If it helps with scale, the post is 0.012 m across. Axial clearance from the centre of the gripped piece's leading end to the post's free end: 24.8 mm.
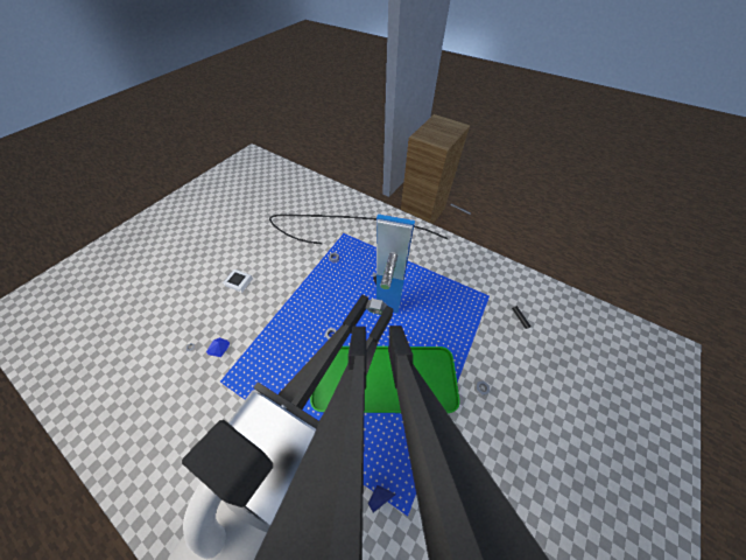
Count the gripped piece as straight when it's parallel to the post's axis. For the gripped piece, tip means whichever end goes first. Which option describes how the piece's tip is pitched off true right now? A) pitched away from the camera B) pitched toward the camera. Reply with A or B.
B

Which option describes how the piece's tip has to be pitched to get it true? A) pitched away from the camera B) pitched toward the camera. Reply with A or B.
A
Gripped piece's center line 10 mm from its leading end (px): x=375, y=311

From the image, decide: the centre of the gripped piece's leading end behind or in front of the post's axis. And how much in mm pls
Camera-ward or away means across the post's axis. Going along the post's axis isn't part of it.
Unclear from this view: somewhere between 7.0 mm in front and 4.0 mm behind. I'd look again from closer, or from another side.
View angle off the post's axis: 59 deg
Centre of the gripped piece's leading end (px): x=377, y=302

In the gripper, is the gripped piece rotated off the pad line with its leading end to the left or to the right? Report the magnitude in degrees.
Hard to tell from this view: probably between 24 deg left and 6 deg right. A closer look or another angle would help.
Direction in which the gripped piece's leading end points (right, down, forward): [0.25, -0.90, 0.37]
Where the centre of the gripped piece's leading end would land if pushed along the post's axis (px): x=382, y=283
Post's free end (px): x=384, y=287
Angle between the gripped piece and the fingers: 18 deg
